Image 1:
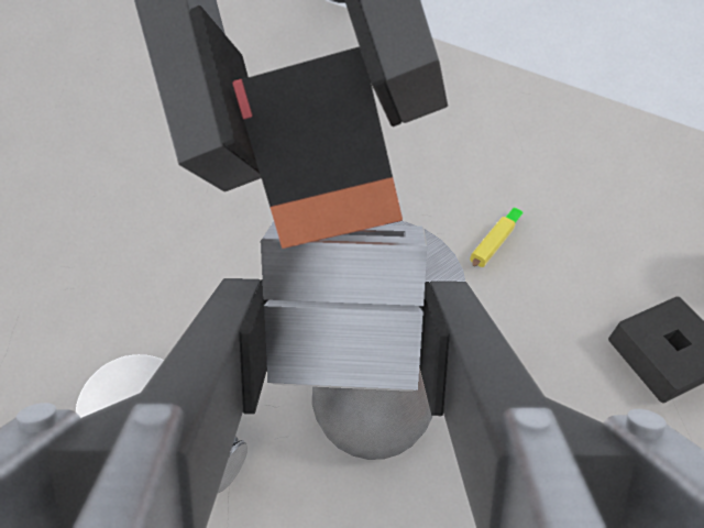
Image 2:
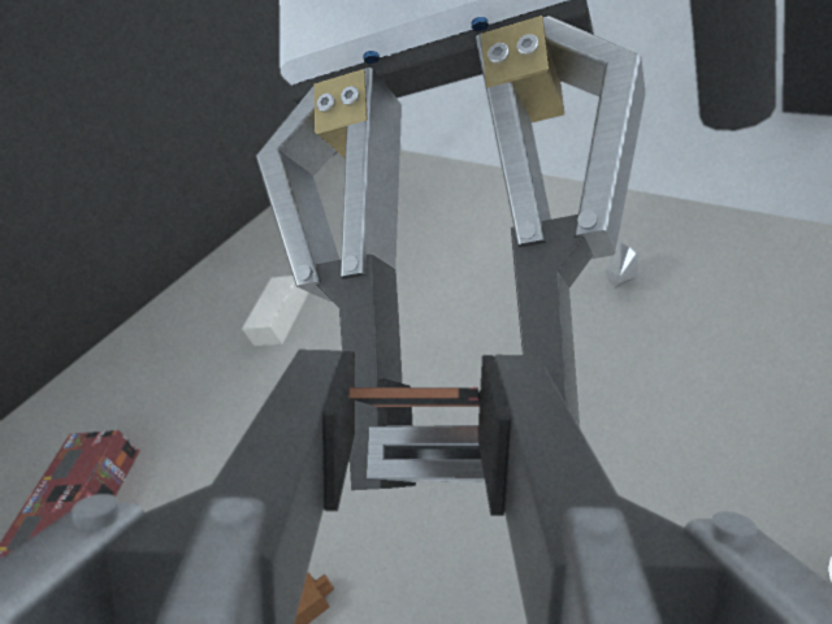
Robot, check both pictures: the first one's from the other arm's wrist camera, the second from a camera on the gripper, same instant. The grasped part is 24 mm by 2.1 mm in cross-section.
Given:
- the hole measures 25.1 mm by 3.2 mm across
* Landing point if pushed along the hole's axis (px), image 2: [434, 404]
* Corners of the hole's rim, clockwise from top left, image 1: [288, 227], [403, 231], [404, 236], [285, 232]
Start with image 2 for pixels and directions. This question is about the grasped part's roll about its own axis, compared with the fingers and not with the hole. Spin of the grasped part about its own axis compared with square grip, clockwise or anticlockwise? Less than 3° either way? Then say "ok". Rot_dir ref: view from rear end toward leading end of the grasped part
ok
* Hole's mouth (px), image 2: [433, 452]
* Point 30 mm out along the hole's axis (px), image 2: [378, 440]
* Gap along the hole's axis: 3 mm
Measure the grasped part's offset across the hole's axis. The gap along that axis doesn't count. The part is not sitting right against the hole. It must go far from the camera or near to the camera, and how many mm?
Near to the camera, by 3 mm.
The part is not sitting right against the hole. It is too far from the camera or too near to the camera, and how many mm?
Too far from the camera, by 3 mm.
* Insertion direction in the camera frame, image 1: [-0.01, 0.93, 0.37]
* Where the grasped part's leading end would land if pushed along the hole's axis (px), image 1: [341, 250]
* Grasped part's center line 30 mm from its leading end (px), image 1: [300, 75]
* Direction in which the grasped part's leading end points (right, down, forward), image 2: [0.12, 0.19, 0.98]
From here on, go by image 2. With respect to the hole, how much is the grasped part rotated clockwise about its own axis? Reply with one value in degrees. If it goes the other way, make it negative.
0
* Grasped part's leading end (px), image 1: [342, 233]
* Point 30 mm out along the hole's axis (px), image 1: [346, 85]
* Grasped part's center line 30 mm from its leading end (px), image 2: [413, 393]
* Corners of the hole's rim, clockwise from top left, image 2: [384, 445], [486, 444], [486, 459], [383, 458]
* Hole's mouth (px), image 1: [345, 232]
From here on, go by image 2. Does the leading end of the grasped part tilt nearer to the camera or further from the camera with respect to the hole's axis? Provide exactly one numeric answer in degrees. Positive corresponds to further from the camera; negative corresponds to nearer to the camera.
16
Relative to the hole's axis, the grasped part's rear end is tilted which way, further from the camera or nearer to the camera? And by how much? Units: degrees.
Nearer, 16°
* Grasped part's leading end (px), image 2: [428, 402]
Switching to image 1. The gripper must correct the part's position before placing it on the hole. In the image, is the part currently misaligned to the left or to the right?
To the left
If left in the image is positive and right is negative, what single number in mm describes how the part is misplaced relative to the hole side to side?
+1 mm
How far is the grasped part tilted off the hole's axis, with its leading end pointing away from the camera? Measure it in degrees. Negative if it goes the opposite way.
-6
